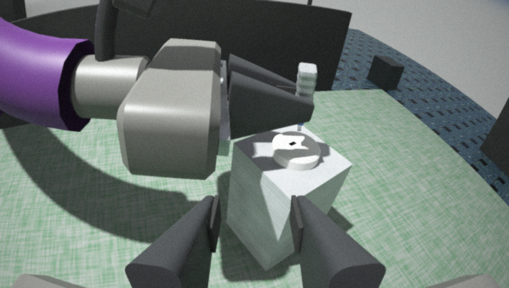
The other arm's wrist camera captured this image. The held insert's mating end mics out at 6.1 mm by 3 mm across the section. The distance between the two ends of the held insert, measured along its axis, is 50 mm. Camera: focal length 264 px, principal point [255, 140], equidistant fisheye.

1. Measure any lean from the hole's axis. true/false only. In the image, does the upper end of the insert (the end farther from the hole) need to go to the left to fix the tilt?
false
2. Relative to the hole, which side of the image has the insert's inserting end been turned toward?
Right
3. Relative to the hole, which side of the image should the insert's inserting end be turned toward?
Left
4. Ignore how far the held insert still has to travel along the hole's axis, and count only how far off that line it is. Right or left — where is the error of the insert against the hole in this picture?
Right
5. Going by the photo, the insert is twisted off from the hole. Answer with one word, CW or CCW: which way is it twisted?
CCW
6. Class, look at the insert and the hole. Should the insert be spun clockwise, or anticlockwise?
clockwise
